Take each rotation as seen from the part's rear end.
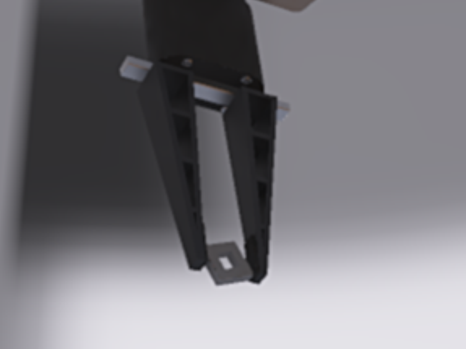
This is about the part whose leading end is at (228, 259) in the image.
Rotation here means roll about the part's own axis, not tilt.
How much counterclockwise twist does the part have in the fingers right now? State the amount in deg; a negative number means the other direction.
-23

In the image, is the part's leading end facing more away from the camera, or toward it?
toward
